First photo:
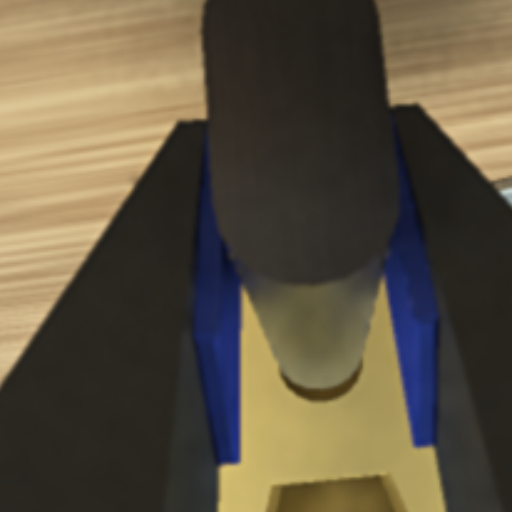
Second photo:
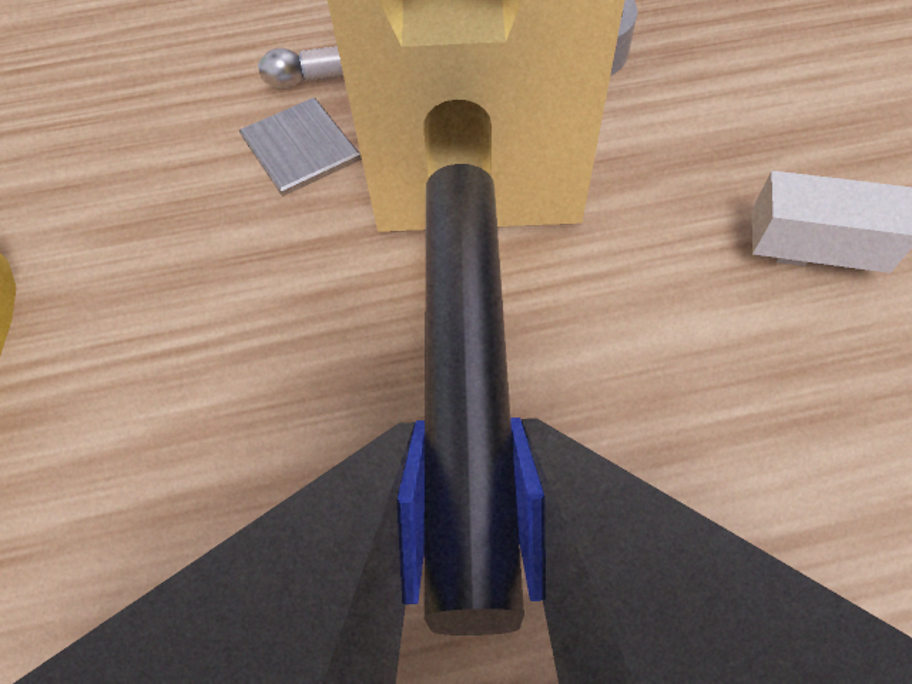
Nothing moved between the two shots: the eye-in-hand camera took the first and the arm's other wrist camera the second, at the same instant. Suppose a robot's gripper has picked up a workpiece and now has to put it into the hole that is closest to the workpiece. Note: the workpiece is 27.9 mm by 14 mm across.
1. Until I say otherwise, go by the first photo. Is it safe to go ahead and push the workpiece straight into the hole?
Yes. It's lined up and straight, so push it straight in.
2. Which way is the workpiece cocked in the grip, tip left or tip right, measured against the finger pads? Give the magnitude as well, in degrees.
0 degrees
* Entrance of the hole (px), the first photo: (316, 319)
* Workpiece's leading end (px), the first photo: (314, 299)
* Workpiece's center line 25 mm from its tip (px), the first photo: (311, 264)
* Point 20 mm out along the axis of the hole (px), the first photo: (314, 297)
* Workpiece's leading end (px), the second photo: (461, 212)
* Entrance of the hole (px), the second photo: (458, 151)
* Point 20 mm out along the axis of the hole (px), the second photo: (460, 219)
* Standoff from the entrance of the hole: 17.8 mm
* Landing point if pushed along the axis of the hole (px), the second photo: (459, 152)
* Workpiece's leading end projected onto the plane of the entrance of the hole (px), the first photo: (315, 318)
